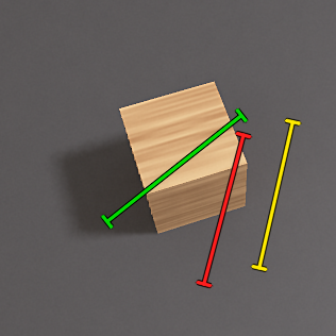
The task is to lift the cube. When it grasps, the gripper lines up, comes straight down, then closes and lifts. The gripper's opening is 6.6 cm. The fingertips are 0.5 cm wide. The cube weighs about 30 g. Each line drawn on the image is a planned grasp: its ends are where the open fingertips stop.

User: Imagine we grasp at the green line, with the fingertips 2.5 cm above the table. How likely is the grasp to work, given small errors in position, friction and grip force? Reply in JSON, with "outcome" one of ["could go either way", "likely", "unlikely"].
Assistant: {"outcome": "likely"}
